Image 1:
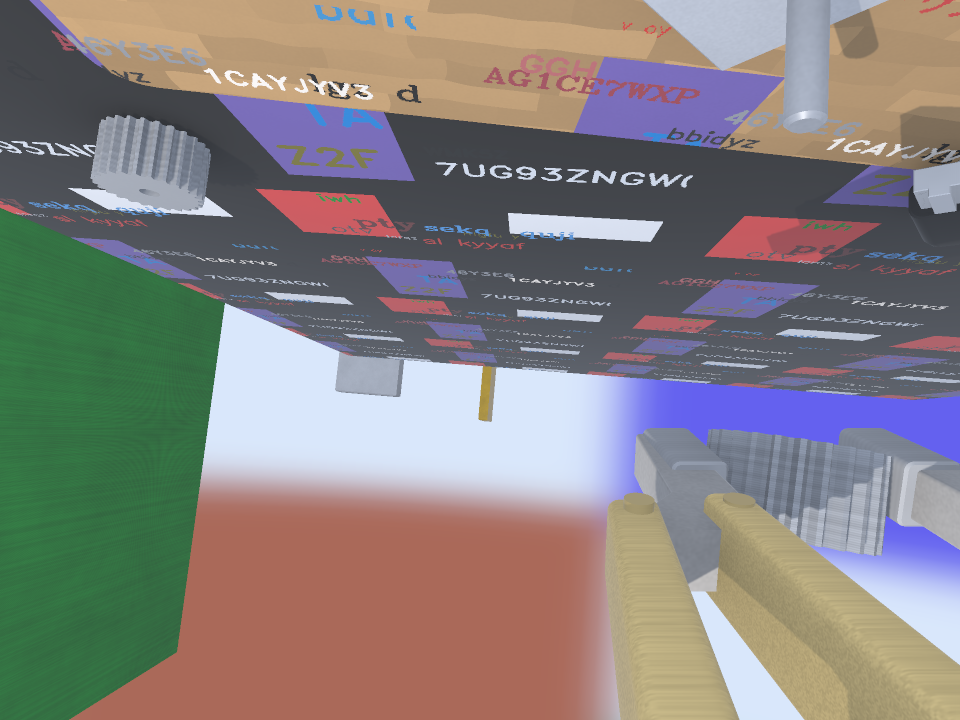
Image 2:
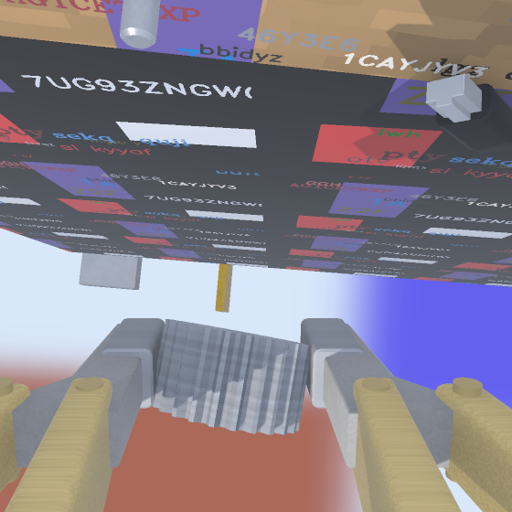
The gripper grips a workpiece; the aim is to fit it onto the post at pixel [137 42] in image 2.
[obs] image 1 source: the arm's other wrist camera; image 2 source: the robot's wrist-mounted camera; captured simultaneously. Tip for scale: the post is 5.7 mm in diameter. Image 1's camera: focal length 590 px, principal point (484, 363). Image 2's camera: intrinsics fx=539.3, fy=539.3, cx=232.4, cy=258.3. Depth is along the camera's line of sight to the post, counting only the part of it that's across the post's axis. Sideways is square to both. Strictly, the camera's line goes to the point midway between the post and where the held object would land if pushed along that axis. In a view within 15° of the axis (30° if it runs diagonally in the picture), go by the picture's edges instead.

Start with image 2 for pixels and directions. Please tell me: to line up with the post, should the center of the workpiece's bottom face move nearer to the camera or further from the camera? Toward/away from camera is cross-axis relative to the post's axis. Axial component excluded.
nearer
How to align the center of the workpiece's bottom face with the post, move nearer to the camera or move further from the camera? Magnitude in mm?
nearer, 37.8 mm
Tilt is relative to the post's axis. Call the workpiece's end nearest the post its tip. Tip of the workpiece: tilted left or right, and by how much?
Right by 5°
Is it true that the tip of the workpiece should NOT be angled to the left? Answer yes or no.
no
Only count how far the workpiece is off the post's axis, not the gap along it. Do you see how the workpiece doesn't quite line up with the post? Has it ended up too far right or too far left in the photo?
It's ended up too far right.
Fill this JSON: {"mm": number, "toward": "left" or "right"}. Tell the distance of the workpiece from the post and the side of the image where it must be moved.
{"mm": 23.8, "toward": "left"}
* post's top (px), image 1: (804, 125)
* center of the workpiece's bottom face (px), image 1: (794, 443)
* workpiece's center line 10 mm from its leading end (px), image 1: (788, 492)
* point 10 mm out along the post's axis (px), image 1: (802, 191)
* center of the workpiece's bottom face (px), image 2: (238, 332)
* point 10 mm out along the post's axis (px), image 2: (130, 102)
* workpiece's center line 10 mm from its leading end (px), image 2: (230, 377)
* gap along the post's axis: 45.1 mm
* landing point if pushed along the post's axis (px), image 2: (255, 136)
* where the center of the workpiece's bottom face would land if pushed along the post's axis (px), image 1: (800, 229)
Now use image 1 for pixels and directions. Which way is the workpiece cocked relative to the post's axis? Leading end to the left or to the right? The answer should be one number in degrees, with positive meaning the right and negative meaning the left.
5
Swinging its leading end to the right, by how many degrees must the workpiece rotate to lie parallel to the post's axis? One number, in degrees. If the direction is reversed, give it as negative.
-5
